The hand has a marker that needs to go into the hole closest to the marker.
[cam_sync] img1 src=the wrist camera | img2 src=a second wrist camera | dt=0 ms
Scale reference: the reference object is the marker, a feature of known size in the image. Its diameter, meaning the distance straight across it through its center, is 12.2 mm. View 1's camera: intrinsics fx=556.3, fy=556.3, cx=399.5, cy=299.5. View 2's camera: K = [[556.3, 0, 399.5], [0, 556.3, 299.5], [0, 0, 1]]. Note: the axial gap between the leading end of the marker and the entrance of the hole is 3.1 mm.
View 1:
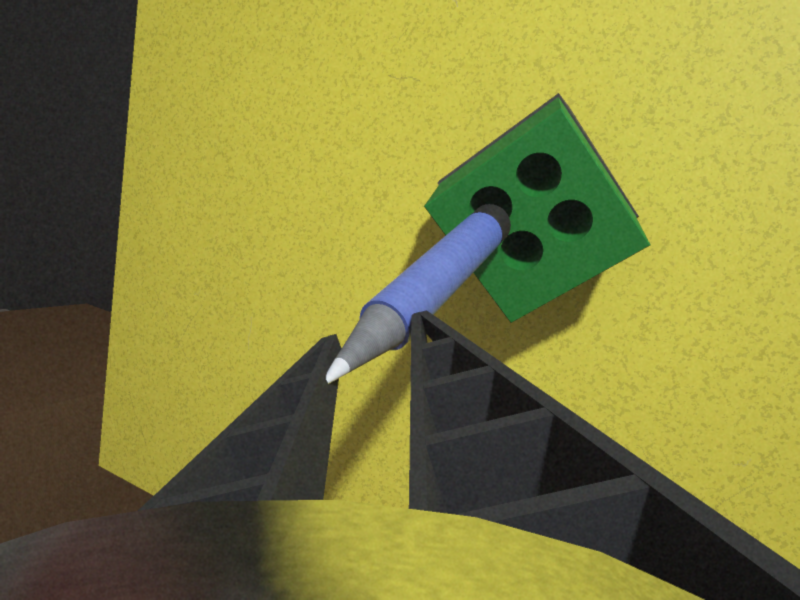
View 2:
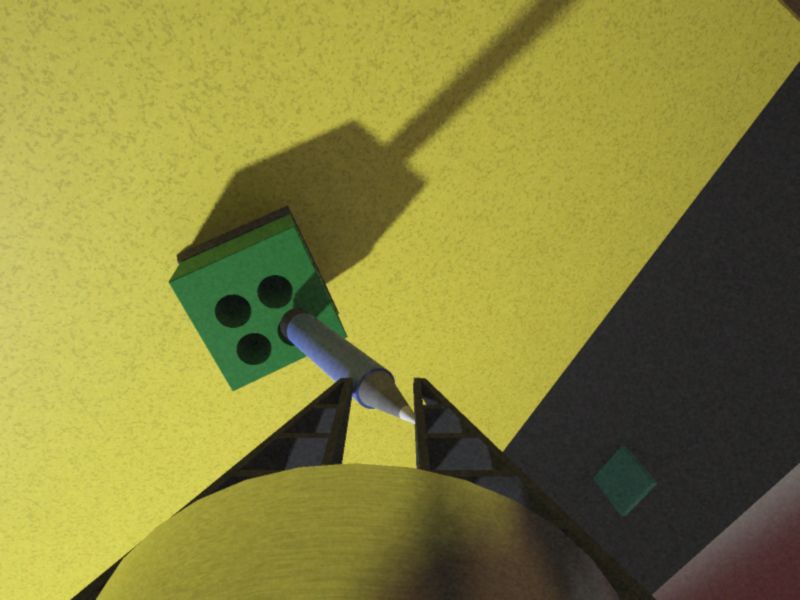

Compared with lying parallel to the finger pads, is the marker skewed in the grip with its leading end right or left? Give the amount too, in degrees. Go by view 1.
right, 30°
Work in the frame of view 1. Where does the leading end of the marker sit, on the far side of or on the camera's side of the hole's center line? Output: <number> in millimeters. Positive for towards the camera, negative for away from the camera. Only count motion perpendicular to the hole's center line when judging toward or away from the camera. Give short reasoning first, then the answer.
View 1: leading end at [492, 222], hole at [490, 207]
View 2: leading end at [295, 322], hole at [294, 330]
Let g be the gap along the axis, d the offset away from view 1's camera, and s the offset to the right in view 1
s ≈ 1.8 mm
In view 1 it looks 4.2 mm out along the axis: 0.27 g + 0.96 d - 0.02 s = 4.2
In view 2 it looks -2.7 mm out along the axis: 0.33 g - 0.78 d - 0.53 s = -2.7
Solving: g = 3.1 mm, d = 3.5 mm
Answer: -3.5
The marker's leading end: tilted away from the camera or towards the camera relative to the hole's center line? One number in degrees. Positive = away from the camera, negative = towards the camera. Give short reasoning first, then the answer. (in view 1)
Leading end at [492, 222]
50 mm back along its center line: [415, 295]
If it were straight, that would be at [474, 288]
The difference has a component of 26.7 px away from the camera
At about 3.98 px/mm, that's 26.7 / 3.98 = 6.7 mm
Its tail end leans asin(6.7 / 50) = 8° that way, so its leading end points towards the camera
Answer: -8
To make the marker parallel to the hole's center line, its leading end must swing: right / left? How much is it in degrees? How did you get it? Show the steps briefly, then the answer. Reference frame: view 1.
Leading end at [492, 222]
50 mm back along its center line: [415, 295]
If it were straight, that would be at [474, 288]
The difference has a component of 55.3 px left
At about 4.41 px/mm, that's 55.3 / 4.41 = 12.5 mm
Its tail end leans asin(12.5 / 50) = 14° that way, so its leading end points right
Answer: left, 14°
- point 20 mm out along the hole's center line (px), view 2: [298, 349]
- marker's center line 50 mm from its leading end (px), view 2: [352, 369]
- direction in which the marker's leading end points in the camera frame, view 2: [-0.50, -0.25, 0.83]
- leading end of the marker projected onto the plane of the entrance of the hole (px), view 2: [294, 320]
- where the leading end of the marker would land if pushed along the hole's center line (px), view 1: [493, 219]
